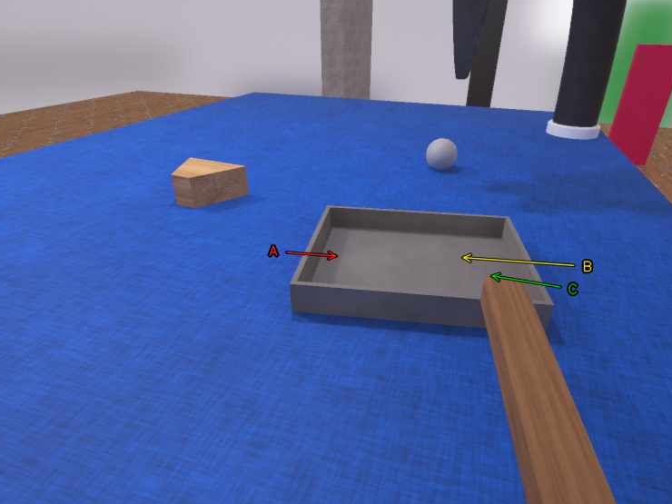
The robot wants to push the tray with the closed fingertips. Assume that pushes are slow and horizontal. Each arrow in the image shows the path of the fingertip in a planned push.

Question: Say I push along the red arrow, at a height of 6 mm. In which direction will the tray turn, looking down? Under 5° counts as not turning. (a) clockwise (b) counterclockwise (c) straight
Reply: c

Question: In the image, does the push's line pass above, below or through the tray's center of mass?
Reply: Through it

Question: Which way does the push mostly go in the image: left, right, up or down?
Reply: right

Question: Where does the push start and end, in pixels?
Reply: From (286, 252) to (335, 256)
